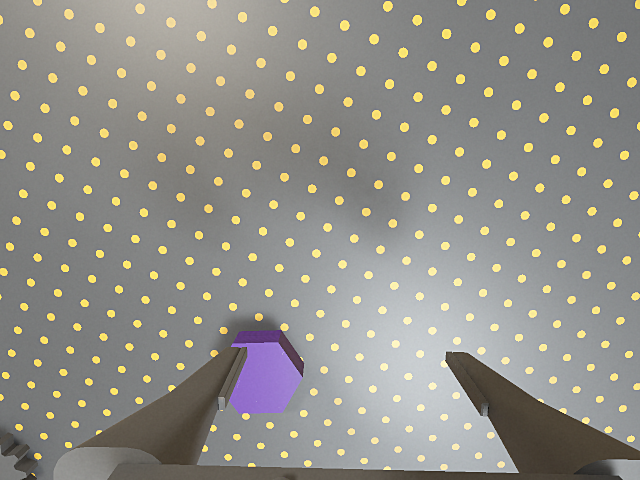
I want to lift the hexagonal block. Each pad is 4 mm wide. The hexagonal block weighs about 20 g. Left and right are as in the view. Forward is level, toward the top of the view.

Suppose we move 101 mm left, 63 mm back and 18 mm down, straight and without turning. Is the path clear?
Yes

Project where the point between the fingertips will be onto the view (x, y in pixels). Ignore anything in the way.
(131, 454)

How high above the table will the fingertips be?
41 mm

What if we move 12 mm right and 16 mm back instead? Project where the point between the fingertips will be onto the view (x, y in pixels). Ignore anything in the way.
(374, 391)

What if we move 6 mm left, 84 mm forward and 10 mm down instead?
(331, 131)

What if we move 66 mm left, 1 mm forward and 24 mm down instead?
(198, 324)

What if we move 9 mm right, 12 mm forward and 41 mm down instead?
(359, 288)

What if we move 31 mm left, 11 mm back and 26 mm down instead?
(276, 347)

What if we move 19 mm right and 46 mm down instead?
(376, 308)
